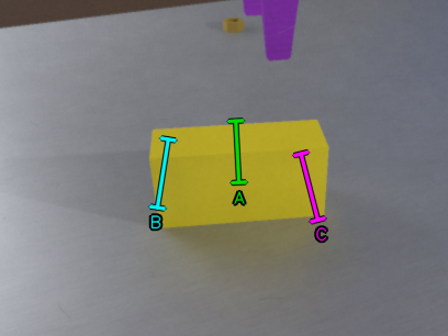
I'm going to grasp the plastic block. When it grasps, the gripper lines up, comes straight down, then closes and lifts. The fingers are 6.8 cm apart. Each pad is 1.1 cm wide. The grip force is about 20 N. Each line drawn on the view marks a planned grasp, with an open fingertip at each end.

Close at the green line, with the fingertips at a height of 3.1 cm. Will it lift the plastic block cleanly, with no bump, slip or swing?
Yes.
